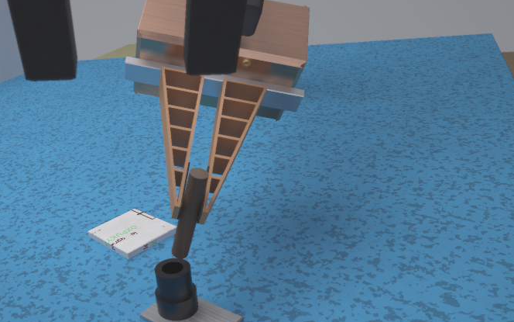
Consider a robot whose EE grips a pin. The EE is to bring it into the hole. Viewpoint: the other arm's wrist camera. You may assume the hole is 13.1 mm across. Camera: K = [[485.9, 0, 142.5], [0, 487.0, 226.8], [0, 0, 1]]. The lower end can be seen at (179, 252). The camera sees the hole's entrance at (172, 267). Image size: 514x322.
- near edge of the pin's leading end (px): (180, 258)
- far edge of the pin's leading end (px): (179, 246)
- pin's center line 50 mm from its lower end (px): (196, 183)
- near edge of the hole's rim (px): (173, 273)
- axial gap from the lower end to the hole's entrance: 0.83 cm
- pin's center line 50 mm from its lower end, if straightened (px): (169, 174)
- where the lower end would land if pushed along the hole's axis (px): (181, 264)
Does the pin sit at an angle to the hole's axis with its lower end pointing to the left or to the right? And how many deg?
left, 15 degrees
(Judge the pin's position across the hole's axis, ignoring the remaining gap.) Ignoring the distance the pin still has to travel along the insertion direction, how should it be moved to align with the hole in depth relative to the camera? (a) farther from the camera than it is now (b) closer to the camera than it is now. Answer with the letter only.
b
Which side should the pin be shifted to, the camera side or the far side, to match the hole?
The camera side, 2.6 mm.
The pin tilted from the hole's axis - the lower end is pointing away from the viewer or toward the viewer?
away
